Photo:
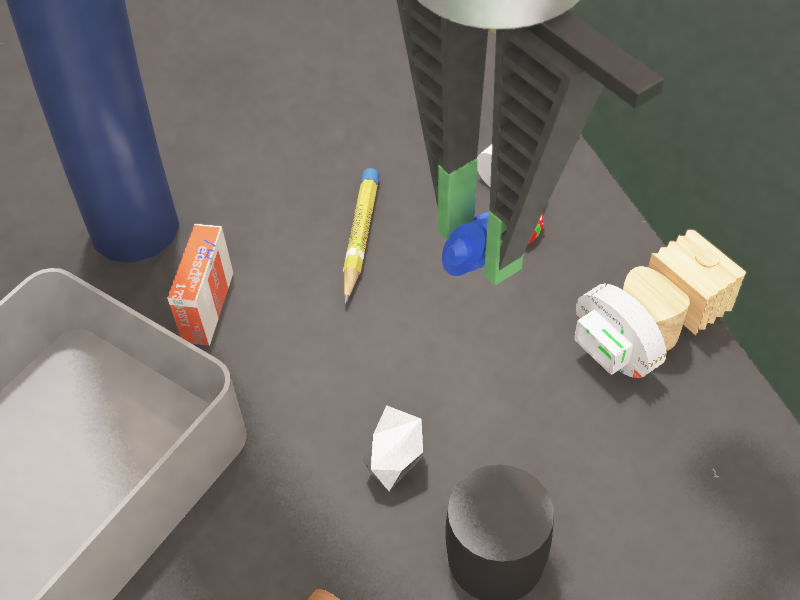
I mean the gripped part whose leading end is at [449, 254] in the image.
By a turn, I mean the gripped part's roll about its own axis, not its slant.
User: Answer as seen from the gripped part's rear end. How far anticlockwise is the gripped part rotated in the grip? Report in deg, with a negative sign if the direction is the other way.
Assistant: +26.9

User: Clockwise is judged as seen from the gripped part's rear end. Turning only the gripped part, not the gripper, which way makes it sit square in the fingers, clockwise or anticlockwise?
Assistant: Clockwise

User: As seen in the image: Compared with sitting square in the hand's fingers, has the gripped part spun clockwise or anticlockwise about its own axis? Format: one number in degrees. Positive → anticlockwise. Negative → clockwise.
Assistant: -26.9

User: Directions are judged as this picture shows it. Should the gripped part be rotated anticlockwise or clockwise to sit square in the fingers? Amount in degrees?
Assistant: 26.9° anticlockwise
